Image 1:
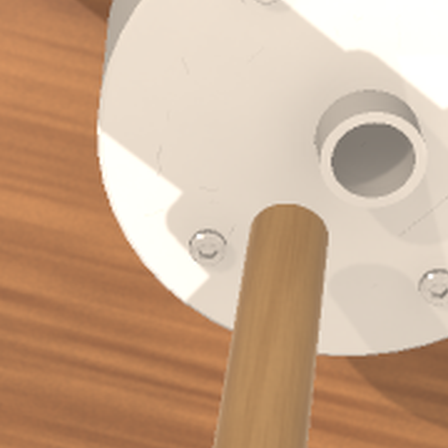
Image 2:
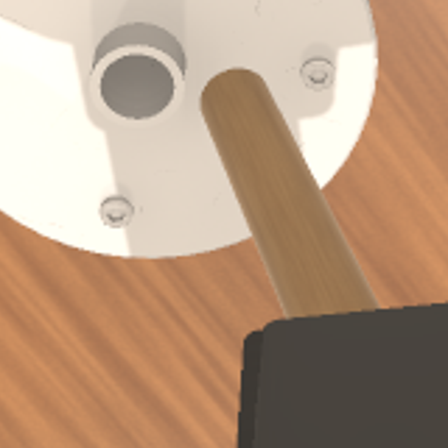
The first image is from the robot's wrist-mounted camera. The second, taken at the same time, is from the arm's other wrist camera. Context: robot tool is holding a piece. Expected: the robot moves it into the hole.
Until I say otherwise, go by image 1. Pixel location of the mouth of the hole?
(373, 160)
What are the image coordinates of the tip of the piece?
(289, 235)
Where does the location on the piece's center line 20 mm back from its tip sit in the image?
(272, 356)
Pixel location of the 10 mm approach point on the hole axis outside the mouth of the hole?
(383, 202)
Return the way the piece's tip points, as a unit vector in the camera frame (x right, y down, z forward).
[0.19, -0.53, 0.82]
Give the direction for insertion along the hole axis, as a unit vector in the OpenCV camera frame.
[0.05, -0.40, 0.92]
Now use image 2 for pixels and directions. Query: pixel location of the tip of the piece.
(234, 100)
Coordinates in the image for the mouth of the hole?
(137, 86)
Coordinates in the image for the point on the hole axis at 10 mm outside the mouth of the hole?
(132, 129)
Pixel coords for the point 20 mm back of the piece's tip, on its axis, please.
(273, 184)
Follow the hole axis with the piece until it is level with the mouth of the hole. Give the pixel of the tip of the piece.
(234, 87)
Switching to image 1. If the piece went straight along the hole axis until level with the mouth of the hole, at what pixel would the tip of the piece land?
(287, 222)
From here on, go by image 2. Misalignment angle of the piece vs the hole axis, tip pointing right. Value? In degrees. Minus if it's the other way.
-12
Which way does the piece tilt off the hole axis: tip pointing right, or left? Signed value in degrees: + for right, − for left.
-12
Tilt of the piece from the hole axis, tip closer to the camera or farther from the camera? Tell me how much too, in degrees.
2° farther
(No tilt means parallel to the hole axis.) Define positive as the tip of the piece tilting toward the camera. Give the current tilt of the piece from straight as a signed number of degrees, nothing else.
-2
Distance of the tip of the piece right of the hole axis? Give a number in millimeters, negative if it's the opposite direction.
12.1
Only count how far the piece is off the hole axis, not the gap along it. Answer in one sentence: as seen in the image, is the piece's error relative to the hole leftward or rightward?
Its error is rightward.
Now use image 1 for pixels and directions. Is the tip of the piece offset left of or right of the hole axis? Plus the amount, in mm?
10.6 mm left
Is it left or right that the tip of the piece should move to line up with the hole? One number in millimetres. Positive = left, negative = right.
-10.6
